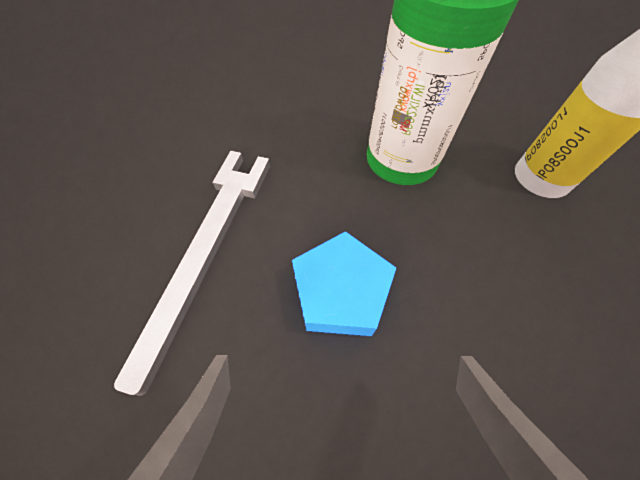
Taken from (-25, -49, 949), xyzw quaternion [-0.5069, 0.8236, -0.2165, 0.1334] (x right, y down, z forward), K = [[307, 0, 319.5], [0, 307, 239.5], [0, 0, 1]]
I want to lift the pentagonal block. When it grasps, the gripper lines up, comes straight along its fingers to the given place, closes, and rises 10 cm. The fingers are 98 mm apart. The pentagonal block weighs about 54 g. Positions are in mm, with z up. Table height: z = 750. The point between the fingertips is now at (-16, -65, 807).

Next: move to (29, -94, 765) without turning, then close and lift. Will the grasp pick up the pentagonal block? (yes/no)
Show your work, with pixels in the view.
Open fingertips: (267, 288) and (422, 288)
Their height above the table: 15 mm
Way in: clear.
The fingers overlap it by 16 mm from their tips.
Width at the pads: 60 mm
Once gripped, the pads press on it about 25° from head-on.
Weight: about 54 g
Center of mass: (342, 285)
The pads can hold that.
Answer: yes
